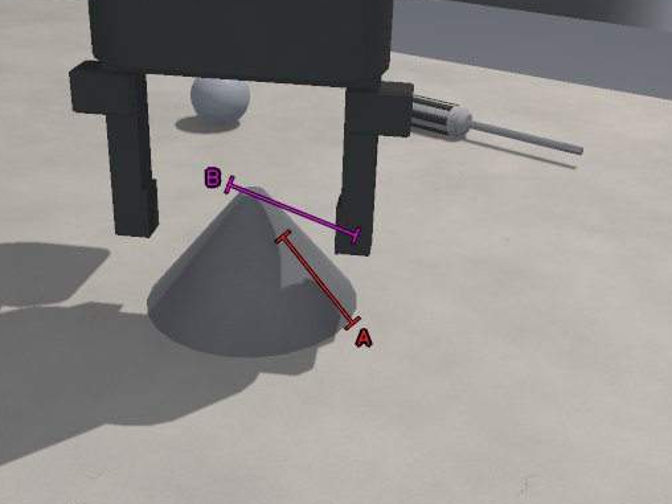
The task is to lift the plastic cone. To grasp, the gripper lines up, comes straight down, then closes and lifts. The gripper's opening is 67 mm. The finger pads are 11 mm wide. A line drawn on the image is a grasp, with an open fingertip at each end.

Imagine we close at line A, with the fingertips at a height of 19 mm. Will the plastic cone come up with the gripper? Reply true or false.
false
